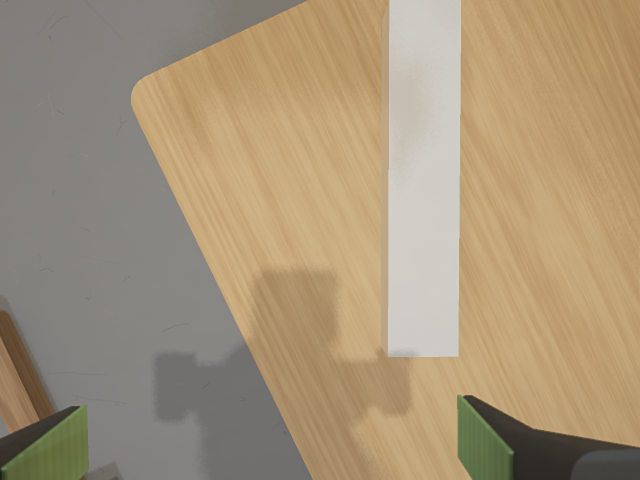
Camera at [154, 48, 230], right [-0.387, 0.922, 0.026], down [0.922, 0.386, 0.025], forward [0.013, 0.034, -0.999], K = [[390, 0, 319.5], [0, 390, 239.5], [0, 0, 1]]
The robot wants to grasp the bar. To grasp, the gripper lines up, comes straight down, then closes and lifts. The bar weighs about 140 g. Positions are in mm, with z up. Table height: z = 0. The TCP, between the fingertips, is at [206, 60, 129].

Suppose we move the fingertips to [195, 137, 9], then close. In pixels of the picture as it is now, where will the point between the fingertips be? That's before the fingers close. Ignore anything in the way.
[424, 355]

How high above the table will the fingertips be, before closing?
9 mm

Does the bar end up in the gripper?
Yes

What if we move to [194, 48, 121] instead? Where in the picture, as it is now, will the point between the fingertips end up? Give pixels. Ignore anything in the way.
[251, 360]

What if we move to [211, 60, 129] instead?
[267, 449]
